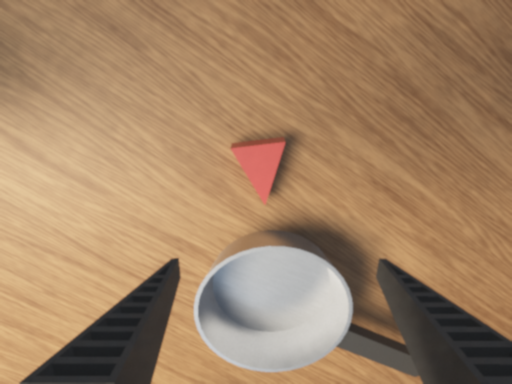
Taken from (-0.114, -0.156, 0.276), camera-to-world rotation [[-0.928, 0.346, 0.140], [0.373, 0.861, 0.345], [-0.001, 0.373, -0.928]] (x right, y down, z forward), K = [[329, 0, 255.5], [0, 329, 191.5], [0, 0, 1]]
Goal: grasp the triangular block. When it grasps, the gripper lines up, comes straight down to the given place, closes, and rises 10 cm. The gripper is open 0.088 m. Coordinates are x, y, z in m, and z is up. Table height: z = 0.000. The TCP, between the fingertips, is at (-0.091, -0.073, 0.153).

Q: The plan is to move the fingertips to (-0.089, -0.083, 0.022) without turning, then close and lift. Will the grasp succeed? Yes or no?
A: No

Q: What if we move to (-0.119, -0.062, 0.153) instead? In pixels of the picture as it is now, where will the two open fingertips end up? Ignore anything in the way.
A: (246, 267) and (444, 268)

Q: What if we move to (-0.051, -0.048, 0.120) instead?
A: (148, 290) and (299, 290)
